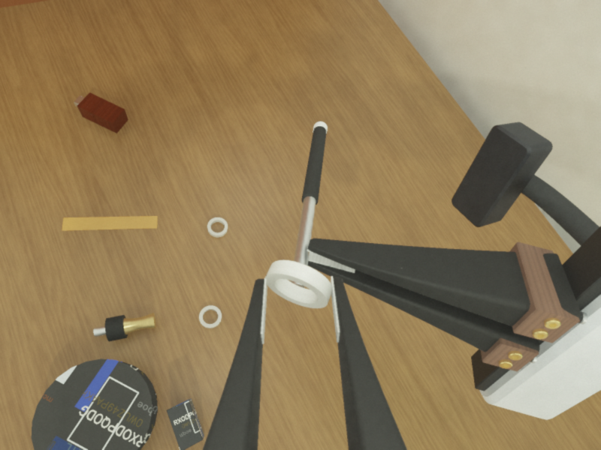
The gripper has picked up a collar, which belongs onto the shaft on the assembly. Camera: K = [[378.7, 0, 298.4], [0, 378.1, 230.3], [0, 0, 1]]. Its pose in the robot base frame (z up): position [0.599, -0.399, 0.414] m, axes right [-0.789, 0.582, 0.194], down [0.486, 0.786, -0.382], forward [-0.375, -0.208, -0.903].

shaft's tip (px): (296, 288)
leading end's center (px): (301, 278)
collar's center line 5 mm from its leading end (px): (296, 290)
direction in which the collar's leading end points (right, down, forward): [0.37, -0.79, 0.49]
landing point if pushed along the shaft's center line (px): (305, 252)
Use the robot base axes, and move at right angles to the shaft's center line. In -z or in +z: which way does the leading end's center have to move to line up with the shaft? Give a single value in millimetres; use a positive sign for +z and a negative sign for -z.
-22
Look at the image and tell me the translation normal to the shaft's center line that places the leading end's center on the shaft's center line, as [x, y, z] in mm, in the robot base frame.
[4.3, 7.6, -22.2]
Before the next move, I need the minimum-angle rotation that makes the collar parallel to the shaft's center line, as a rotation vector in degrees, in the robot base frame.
[8, -15, 11]
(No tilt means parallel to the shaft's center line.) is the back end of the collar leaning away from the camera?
yes
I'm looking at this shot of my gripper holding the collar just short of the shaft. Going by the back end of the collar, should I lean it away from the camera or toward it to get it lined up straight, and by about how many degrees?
Toward the camera, 14°
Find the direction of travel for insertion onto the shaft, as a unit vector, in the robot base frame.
[-0.69, -0.63, -0.35]
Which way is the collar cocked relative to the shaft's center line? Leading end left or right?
right
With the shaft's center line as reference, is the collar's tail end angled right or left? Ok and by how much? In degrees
left, 14°
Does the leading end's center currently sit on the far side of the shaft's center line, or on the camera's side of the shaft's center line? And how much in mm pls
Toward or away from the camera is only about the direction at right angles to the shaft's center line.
camera's side, 24 mm
